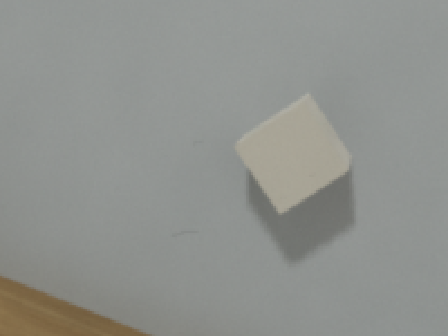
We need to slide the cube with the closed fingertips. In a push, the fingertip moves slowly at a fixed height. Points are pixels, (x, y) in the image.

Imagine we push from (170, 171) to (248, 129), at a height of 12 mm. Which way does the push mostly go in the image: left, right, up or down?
right

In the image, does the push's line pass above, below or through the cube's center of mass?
Above it

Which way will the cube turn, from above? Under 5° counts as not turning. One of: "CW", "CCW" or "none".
CW
